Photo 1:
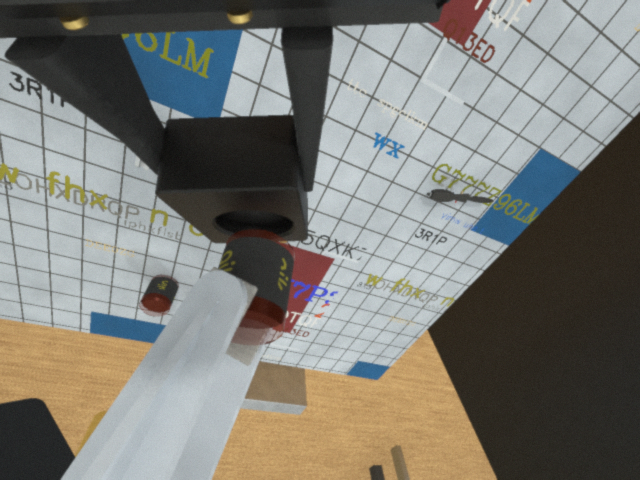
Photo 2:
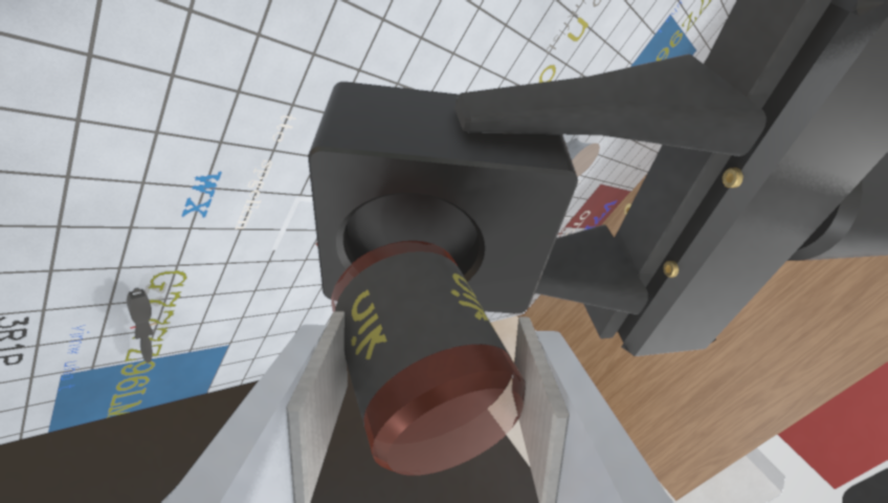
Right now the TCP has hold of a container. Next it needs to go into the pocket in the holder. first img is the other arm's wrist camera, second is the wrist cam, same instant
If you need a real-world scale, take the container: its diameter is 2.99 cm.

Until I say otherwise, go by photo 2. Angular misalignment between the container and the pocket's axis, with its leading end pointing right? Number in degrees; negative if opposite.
-21

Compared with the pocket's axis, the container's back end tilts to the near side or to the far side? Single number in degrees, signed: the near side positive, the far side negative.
+5

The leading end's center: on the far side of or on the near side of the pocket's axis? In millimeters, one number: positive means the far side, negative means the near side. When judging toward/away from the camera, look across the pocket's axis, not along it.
+3

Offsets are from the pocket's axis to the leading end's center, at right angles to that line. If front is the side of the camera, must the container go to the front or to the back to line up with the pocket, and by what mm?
To the front, 3 mm.
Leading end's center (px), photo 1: [261, 248]
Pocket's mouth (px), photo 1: [255, 226]
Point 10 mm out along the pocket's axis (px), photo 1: [254, 248]
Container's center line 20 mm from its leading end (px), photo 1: [252, 288]
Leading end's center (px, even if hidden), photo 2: [394, 285]
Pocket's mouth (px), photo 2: [411, 251]
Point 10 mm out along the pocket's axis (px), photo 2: [408, 282]
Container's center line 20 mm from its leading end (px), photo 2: [423, 352]
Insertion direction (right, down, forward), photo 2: [0.00, -0.71, 0.71]
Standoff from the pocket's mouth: 9 mm
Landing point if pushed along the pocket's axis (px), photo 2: [397, 257]
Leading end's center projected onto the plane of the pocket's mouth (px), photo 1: [262, 229]

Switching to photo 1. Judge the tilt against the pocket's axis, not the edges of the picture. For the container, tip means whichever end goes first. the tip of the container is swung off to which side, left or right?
right

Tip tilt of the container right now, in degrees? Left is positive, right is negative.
-9°
